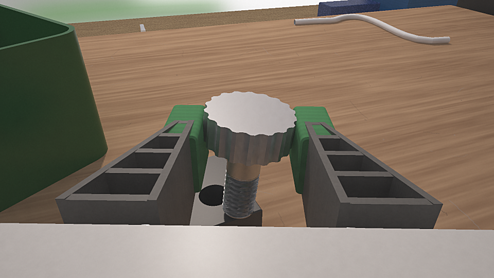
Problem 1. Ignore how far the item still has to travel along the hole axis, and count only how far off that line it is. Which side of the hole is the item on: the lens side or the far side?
the lens side
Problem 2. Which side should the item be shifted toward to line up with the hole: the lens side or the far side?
the far side
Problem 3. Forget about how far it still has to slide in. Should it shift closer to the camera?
No
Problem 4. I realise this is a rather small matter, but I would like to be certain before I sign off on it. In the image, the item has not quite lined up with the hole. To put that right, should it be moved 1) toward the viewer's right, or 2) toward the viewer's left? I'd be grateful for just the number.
2
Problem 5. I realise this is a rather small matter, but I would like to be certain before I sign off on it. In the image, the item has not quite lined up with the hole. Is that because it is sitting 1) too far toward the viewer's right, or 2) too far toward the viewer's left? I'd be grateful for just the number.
1
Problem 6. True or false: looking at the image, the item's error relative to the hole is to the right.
True
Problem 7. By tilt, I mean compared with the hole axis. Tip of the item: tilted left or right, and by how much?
Left by 7°
